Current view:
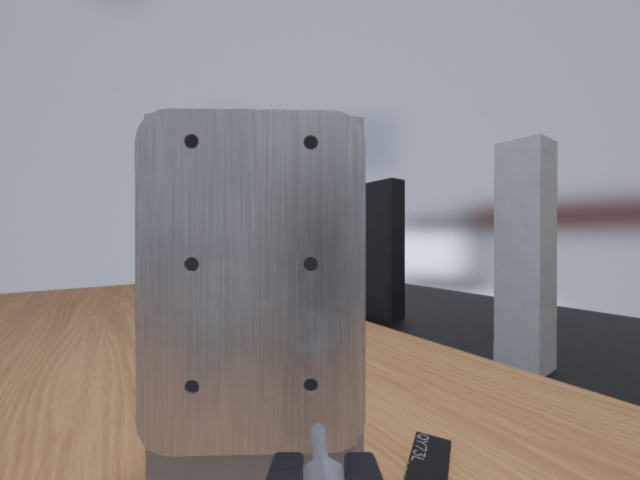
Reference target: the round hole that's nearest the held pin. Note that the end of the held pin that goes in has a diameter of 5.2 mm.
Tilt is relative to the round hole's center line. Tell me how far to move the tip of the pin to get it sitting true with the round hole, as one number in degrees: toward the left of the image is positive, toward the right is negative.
-2°

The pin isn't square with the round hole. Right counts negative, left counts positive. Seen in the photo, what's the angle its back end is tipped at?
-2°

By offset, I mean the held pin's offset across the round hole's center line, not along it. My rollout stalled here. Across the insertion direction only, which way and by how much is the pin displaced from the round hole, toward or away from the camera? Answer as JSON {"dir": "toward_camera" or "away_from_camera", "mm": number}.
{"dir": "away_from_camera", "mm": 1.2}

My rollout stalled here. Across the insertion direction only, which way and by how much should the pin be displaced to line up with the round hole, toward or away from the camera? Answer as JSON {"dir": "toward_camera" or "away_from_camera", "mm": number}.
{"dir": "toward_camera", "mm": 1.2}

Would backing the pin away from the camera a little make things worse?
Yes

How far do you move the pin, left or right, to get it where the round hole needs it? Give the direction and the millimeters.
2.6 mm left
